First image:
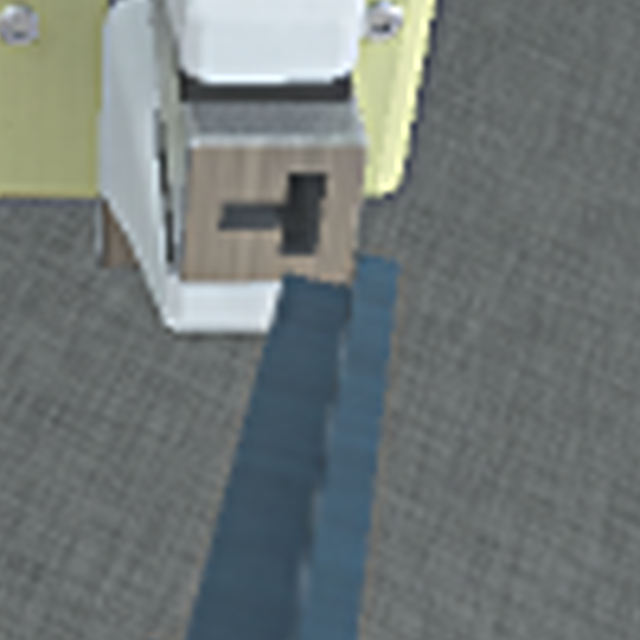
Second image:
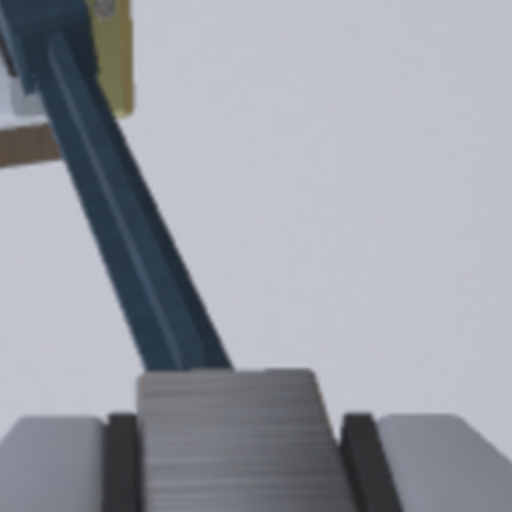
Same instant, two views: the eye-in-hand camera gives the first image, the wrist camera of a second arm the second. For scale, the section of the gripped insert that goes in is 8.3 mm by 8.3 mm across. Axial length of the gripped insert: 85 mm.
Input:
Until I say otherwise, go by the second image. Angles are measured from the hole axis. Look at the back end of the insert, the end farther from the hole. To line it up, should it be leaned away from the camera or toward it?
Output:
Away
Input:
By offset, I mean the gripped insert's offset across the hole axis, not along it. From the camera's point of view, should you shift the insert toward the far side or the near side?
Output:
The near side
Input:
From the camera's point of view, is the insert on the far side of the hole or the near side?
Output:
The far side
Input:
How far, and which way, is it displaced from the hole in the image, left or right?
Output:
1.7 mm left
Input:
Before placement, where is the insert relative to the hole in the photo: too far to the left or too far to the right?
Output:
It's too far to the left.
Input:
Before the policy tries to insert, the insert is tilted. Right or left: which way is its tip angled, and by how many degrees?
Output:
Right, 13 degrees
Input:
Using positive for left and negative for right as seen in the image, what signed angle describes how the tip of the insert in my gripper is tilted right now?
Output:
-13°
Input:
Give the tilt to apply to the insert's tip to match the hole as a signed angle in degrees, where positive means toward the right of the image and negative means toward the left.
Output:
-13°
